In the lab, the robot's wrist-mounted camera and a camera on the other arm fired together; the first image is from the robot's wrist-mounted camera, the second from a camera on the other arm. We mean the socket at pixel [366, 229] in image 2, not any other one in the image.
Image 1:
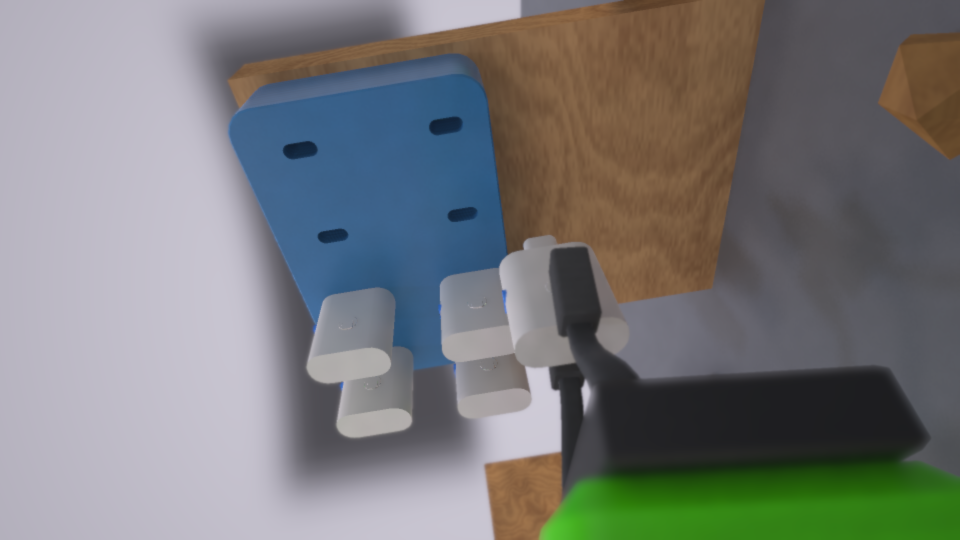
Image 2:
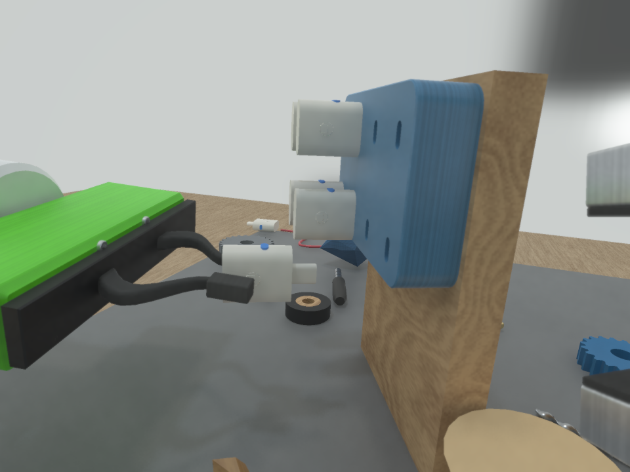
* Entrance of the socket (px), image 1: [462, 214]
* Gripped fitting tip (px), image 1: [539, 242]
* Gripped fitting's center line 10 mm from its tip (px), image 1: [546, 263]
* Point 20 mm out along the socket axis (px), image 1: [466, 250]
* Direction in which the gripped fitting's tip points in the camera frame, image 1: [-0.09, -0.61, 0.79]
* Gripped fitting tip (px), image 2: [315, 273]
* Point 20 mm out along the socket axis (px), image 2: [321, 229]
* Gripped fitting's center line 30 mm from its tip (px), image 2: [246, 273]
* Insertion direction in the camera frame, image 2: [0.99, 0.01, 0.15]
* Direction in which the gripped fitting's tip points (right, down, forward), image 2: [0.99, 0.01, 0.14]
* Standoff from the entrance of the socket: 21 mm
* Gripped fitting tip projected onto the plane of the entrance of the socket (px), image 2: [362, 273]
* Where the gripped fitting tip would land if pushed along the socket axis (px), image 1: [527, 205]

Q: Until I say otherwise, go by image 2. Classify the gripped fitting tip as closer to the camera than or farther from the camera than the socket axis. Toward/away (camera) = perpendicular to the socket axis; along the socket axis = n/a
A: Farther

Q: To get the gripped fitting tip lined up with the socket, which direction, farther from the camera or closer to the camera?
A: Closer

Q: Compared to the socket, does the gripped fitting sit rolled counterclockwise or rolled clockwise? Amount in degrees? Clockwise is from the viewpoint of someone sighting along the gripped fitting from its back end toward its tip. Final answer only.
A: 0 degrees
